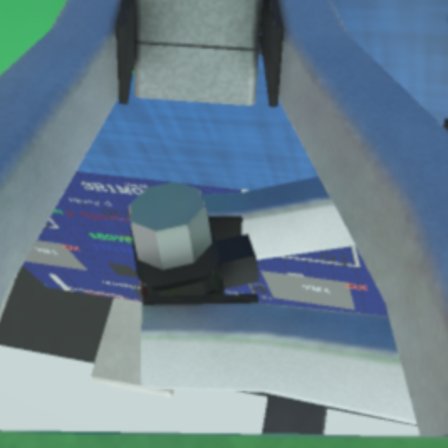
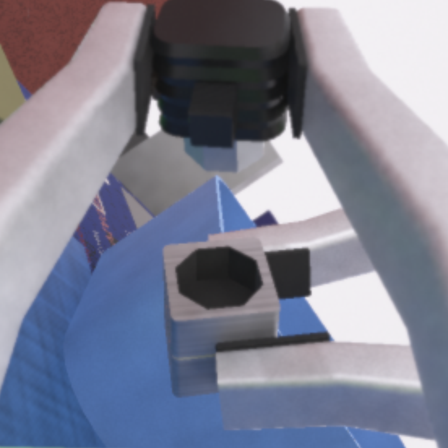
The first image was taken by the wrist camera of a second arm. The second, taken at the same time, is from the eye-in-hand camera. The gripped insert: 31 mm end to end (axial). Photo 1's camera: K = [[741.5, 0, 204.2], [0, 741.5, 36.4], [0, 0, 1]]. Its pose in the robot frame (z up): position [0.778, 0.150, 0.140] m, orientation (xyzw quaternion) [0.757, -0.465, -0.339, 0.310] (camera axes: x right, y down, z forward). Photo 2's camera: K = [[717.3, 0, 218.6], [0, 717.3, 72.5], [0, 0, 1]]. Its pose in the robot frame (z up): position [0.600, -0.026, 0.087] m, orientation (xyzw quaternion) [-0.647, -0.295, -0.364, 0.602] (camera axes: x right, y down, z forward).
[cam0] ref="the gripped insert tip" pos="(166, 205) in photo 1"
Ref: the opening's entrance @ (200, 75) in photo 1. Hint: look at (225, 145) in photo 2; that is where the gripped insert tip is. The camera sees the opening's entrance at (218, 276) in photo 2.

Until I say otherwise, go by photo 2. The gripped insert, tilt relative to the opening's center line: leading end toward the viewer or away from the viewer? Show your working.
If it were straight, the gripped insert would be seen about 56° from end-on
It's seen about 47° from end-on
Its tail end leans 56 - 47 = 9° toward the viewer, so its leading end points away from the viewer
Final answer: Away

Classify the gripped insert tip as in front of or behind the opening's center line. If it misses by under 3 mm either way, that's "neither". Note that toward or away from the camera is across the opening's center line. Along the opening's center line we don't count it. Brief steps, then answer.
Photo 2: leading end at (225, 145), opening at (218, 276)
Photo 1: leading end at (166, 205), opening at (200, 75)
Let g be the gap along the axis, d the offset away from photo 2's camera, and s the offset to the right in photo 2
s ≈ 0.7 mm
In photo 2 it looks 26.1 mm out along the axis: 0.72 g + 0.69 d = 26.1
In photo 1 it looks -6.4 mm across the axis (right is positive): -1.0 d + 0.08 s = -6.4
Solving: g = 30.1 mm, d = 6.5 mm
Final answer: Behind
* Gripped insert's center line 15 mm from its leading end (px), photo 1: (176, 259)
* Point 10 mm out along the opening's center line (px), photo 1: (198, 120)
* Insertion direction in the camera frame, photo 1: [0.03, -0.93, -0.37]
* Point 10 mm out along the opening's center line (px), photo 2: (219, 240)
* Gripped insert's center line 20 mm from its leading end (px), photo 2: (222, 68)
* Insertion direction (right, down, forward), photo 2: [-0.02, 0.88, 0.47]
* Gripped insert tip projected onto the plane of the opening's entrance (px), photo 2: (222, 255)
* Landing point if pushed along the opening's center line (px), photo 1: (168, 77)
